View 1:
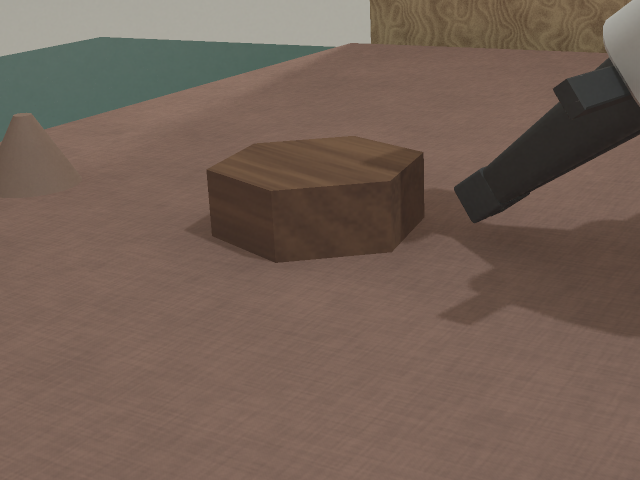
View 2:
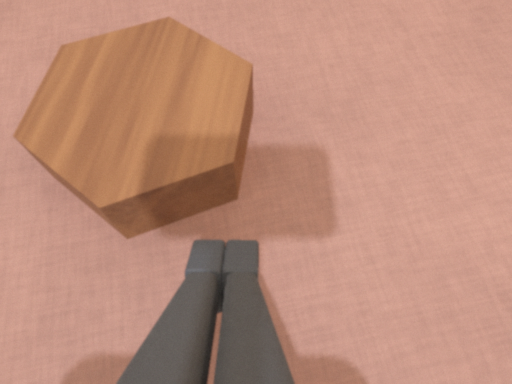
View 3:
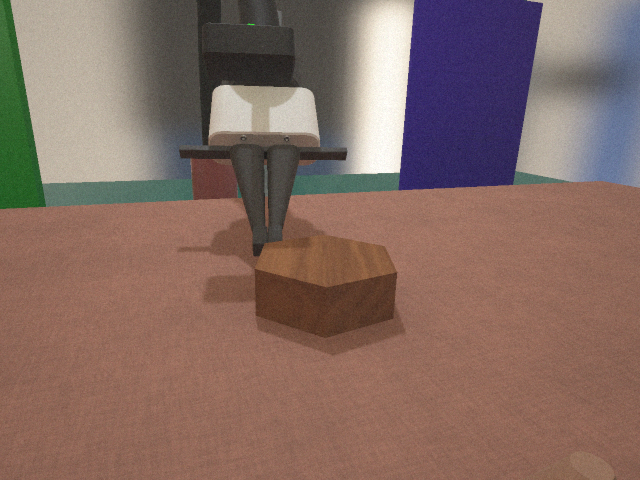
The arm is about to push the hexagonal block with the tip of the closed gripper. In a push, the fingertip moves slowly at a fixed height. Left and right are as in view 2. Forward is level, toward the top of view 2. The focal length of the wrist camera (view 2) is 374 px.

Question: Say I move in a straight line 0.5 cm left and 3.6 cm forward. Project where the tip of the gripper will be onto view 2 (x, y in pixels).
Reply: (216, 162)

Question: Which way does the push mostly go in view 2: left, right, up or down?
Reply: up

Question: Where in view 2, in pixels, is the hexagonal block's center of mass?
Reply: (149, 122)

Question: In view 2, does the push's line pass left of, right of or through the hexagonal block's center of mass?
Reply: Right of it

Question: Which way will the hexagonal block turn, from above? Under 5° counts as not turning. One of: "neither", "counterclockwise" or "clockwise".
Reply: counterclockwise

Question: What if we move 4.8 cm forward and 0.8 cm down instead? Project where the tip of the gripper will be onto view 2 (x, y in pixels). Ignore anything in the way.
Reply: (232, 147)
